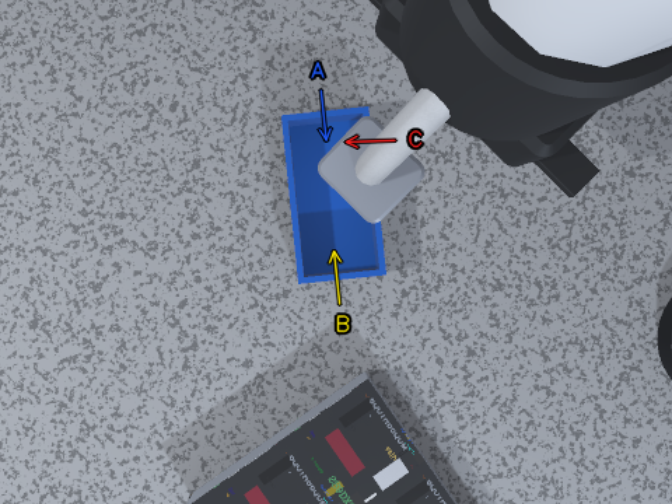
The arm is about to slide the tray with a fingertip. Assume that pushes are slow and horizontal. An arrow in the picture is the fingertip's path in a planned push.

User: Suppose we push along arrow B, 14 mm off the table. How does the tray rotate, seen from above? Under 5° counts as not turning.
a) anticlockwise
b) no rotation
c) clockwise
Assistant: b
